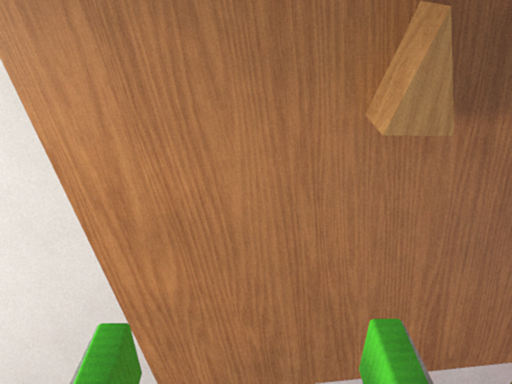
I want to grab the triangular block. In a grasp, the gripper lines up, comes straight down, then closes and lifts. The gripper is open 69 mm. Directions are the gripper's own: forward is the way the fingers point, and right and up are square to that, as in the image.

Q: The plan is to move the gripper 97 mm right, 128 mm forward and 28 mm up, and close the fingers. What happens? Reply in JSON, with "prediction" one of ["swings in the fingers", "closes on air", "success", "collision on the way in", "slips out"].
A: {"prediction": "success"}
